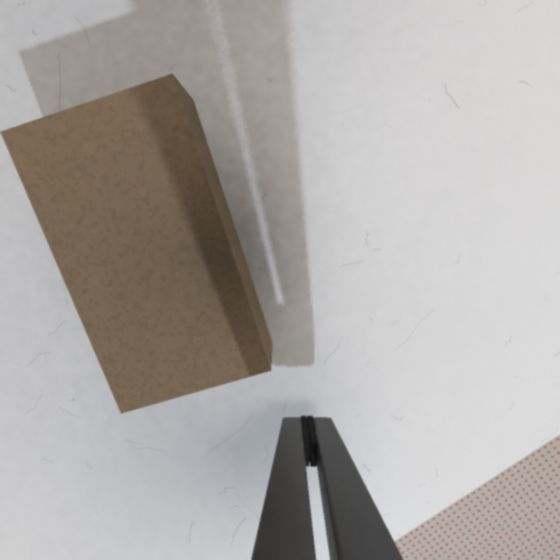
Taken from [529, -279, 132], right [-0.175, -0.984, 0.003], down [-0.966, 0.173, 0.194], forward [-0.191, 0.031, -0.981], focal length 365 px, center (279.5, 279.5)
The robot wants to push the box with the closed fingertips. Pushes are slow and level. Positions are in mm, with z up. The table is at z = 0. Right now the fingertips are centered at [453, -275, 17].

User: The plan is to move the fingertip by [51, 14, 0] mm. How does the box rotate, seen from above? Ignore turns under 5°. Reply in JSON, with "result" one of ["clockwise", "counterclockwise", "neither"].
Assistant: {"result": "counterclockwise"}

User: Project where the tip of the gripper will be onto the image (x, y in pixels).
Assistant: [240, 293]

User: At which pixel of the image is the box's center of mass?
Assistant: [157, 253]
